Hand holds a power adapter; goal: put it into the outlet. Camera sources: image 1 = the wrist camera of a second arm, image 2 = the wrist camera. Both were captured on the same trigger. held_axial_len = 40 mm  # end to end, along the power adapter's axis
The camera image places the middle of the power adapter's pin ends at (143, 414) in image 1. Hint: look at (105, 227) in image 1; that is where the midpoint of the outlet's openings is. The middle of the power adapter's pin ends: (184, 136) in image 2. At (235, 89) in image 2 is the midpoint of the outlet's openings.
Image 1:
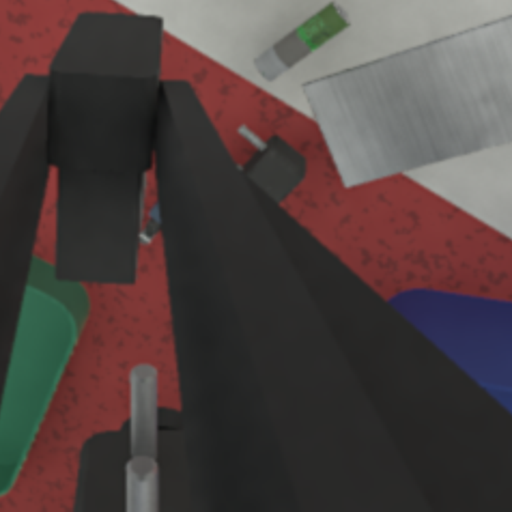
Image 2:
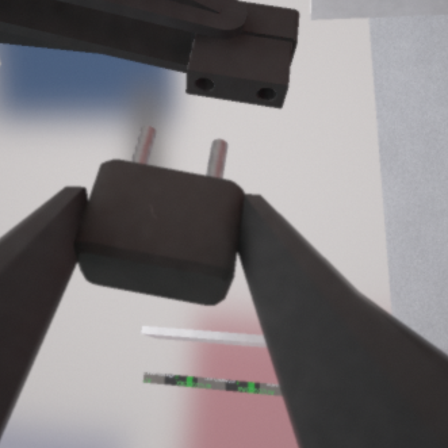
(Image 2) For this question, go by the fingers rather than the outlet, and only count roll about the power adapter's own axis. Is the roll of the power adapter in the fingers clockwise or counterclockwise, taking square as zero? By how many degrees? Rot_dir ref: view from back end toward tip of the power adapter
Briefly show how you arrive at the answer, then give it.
Across its tip, its midline runs from (141, 128) to (228, 144)
Square in the fingers, that would run from (141, 128) to (228, 144)
So it's rolled about 0°
Answer: 0°
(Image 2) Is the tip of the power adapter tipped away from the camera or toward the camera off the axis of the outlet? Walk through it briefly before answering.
Tip at (184, 136)
30 mm back along its center line: (160, 240)
If it were straight, that would be at (160, 243)
The difference has a component of 2.6 px toward the camera
At about 1.56 px/mm, that's 2.6 / 1.56 = 1.7 mm
Its back end leans asin(1.7 / 30) = 3° that way, so its tip points away from the camera
Answer: away
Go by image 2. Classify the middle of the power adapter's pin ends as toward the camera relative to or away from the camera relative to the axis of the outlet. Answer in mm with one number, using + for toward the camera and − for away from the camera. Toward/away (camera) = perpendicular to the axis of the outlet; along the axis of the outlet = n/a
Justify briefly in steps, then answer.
Image 2: tip at (184, 136), outlet at (235, 89)
Image 1: tip at (143, 414), outlet at (105, 227)
Let g be the gap along the axis, d the offset away from image 2's camera, and s the offset to the right in image 2
s ≈ -11.6 mm
In image 2 it looks 13.9 mm out along the axis: 0.77 g + 0.64 d + 0.03 s = 13.9
In image 1 it looks 6.9 mm across the axis (right is positive): -1.0 d + 0.03 s = 6.9
Solving: g = 24.5 mm, d = -7.2 mm
Answer: 7.2
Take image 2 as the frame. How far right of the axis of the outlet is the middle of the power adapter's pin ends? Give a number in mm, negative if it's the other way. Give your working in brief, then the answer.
Tip at (184, 136), outlet at (235, 89)
Gap along the axis ≈ 24.5 mm
Pushed straight in, it lands at (199, 66)
Its miss has a component of 39.3 px left
Scale that way ≈ 3.38 px/mm
Offset = 39.3 / 3.38 = 11.6 mm
Answer: -11.6
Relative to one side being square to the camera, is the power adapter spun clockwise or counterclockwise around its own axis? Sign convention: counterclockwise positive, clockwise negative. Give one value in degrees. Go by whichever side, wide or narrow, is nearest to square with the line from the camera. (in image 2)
4
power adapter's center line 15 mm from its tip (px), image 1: (143, 496)
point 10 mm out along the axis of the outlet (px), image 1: (103, 283)
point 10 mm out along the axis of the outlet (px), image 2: (231, 116)
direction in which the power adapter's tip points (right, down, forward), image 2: [0.15, -0.80, 0.58]
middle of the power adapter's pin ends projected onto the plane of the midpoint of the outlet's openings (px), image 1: (151, 270)
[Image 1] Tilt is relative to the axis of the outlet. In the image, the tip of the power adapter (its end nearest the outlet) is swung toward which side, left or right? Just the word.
left
